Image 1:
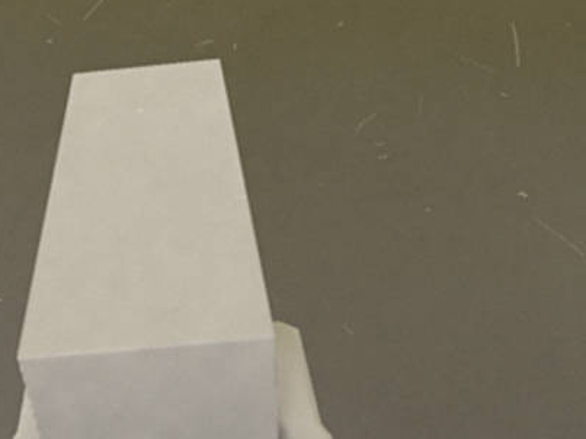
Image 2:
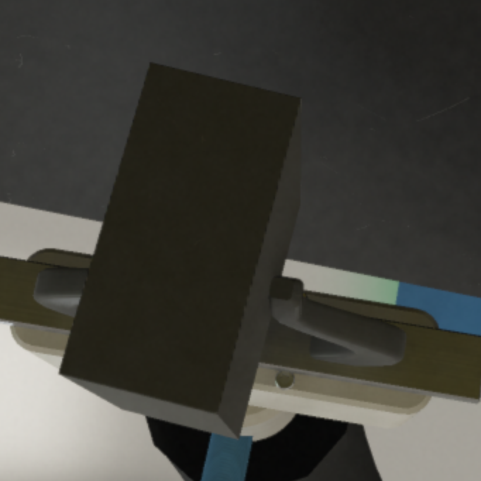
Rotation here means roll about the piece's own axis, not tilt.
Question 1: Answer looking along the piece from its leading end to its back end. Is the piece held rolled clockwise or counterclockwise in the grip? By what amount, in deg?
5 degrees clockwise

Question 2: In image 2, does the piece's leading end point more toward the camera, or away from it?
toward
